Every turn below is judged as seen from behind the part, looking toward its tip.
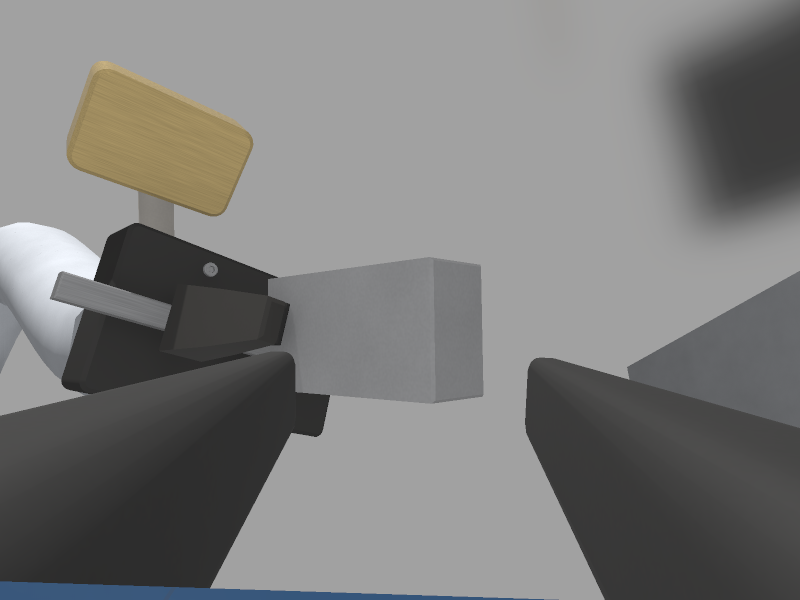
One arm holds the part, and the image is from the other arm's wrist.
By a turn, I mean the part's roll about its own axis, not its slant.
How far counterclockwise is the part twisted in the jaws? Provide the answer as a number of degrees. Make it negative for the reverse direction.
-16
